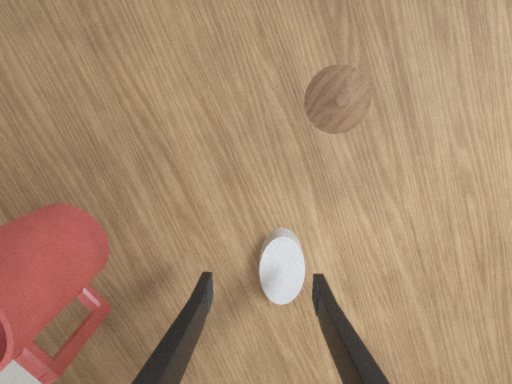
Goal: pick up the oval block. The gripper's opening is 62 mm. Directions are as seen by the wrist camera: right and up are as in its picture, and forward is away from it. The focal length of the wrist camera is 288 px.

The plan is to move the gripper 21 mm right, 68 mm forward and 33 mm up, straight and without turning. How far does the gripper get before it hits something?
About 65 mm

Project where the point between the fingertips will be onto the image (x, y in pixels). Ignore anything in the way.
(284, 220)

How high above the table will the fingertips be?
-13 mm
